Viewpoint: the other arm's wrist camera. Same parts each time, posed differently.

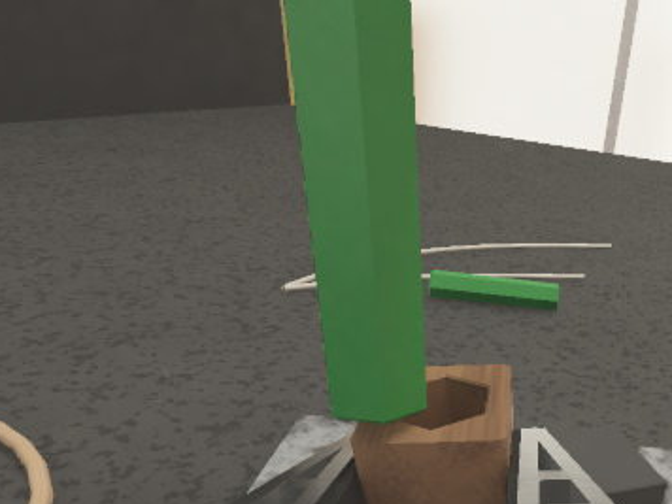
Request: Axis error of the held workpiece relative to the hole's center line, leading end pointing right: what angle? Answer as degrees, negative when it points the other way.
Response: -6
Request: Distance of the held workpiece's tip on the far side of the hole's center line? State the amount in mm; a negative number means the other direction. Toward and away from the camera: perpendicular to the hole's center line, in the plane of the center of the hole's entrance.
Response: -3.8
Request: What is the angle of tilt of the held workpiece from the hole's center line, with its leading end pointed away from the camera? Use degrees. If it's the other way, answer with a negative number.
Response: -7
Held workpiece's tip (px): [378, 407]
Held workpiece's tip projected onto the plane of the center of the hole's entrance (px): [380, 418]

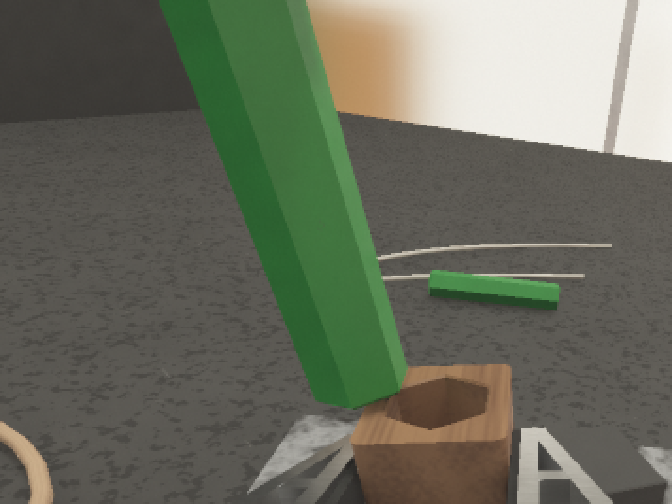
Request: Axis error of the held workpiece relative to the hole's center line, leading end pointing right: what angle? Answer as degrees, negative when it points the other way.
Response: 5
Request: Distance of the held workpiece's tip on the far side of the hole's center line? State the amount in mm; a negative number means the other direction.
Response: 5.5
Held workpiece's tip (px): [364, 388]
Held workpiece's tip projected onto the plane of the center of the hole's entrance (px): [366, 397]

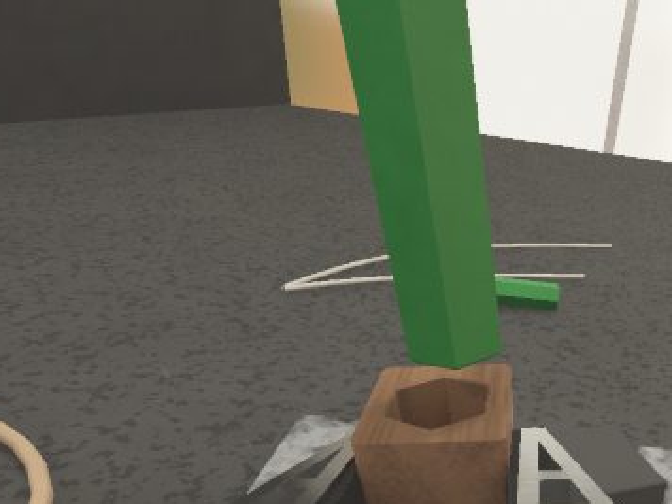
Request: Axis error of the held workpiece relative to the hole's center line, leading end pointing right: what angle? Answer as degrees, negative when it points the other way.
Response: 2
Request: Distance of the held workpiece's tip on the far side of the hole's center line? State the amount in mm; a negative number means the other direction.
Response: -2.6
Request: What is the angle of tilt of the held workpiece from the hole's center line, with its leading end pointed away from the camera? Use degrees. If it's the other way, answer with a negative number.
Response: 1
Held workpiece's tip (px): [457, 349]
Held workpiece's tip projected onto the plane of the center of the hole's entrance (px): [463, 403]

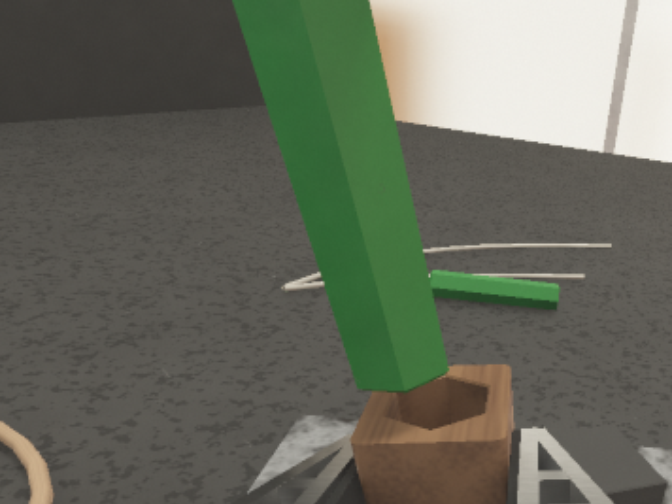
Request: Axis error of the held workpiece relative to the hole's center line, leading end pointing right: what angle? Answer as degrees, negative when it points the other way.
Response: 5
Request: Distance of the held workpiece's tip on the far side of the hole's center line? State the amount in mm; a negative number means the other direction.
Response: -1.8
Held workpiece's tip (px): [404, 373]
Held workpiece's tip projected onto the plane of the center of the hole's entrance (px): [410, 408]
